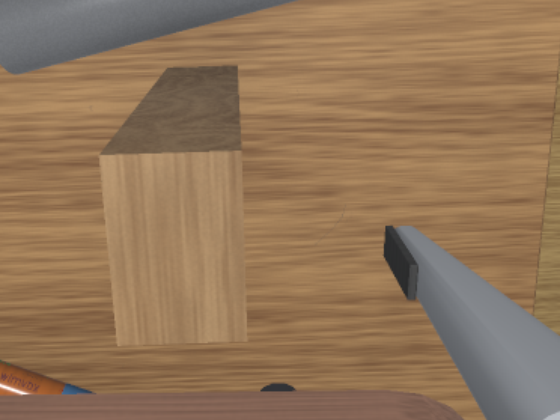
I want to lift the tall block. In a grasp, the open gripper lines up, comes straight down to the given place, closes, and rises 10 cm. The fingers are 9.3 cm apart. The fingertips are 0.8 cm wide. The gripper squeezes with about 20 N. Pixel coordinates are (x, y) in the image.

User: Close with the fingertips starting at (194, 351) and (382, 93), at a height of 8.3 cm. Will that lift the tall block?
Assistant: No
